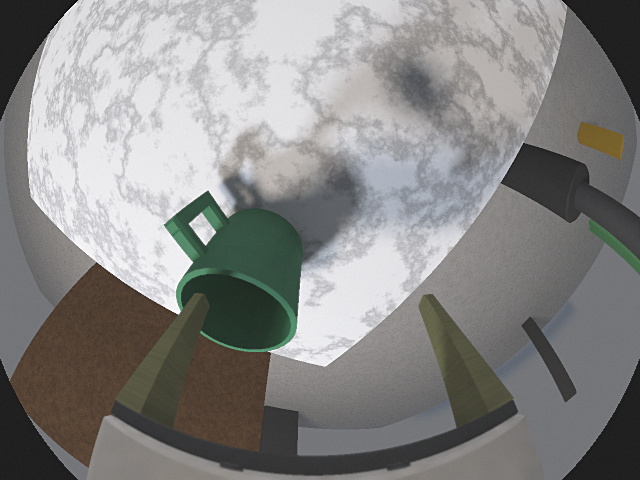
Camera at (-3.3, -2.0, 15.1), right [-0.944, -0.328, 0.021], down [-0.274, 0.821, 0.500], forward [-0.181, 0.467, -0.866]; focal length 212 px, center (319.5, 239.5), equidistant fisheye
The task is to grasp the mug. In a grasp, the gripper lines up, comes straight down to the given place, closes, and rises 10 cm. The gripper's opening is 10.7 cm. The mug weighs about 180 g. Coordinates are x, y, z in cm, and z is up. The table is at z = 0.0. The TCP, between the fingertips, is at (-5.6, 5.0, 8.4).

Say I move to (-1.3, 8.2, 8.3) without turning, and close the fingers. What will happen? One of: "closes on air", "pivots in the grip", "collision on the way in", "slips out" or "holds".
closes on air
